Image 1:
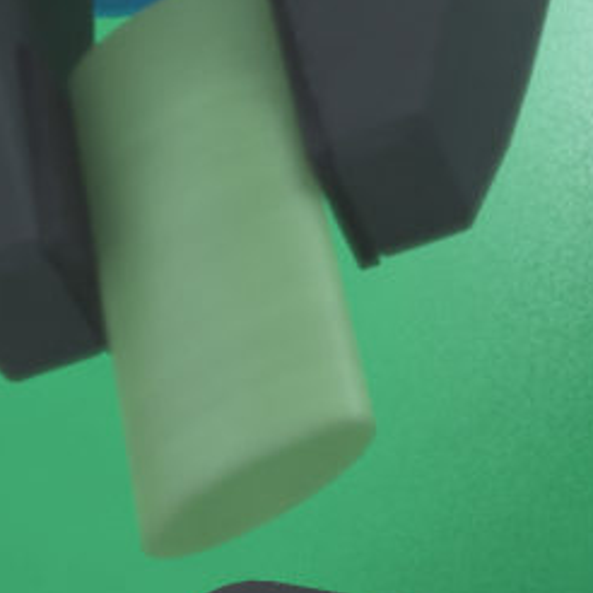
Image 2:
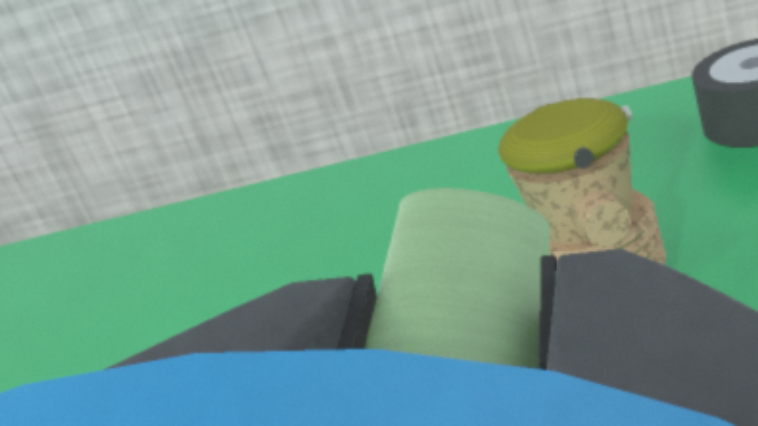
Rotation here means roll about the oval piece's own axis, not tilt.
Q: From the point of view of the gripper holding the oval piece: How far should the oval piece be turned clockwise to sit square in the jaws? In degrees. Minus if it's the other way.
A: -17
